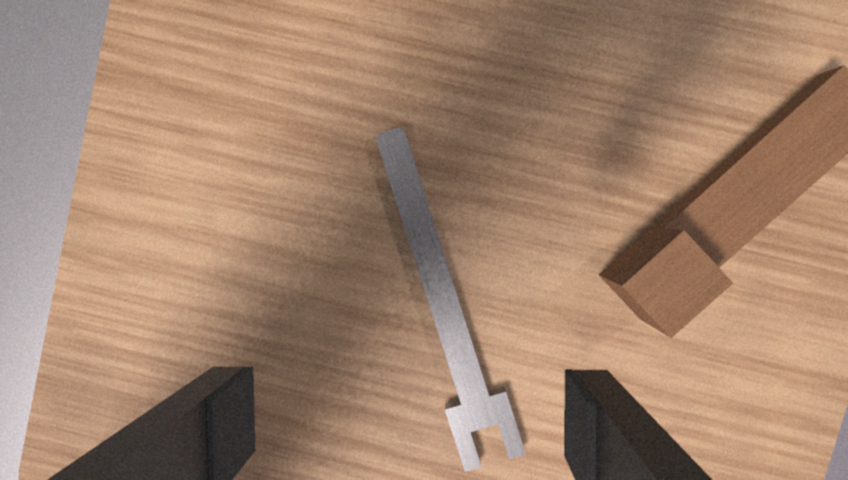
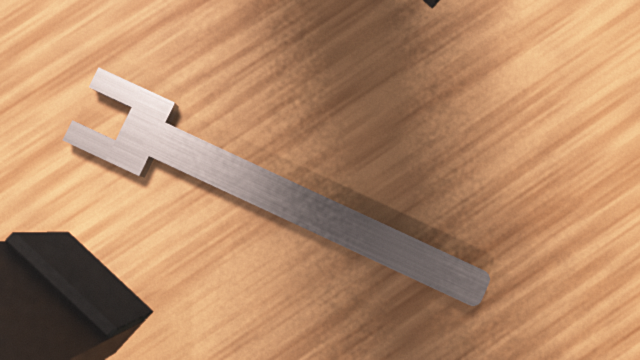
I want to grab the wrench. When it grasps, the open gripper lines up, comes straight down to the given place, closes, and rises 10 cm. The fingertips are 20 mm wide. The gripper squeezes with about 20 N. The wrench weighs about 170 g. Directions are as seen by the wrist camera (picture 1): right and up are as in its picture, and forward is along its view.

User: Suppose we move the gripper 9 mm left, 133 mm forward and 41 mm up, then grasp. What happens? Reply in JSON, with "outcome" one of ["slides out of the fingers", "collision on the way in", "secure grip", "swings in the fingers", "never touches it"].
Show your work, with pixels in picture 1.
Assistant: Open fingertips: [321, 237] and [471, 236]
Their height above the table: 5 mm
Way in: clear.
The fingers overlap it by 3 mm from their tips.
Width at the pads: 23 mm
Once gripped, the pads press on it head-on.
Weight: about 170 g
Center of mass: [447, 313], 39 mm horizontally from the middle of where it's gripped
The pads can hold that.
Answer: {"outcome": "secure grip"}

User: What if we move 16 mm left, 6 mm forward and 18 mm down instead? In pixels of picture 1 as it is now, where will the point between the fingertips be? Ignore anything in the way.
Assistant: [344, 474]

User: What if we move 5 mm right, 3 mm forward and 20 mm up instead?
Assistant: [430, 323]
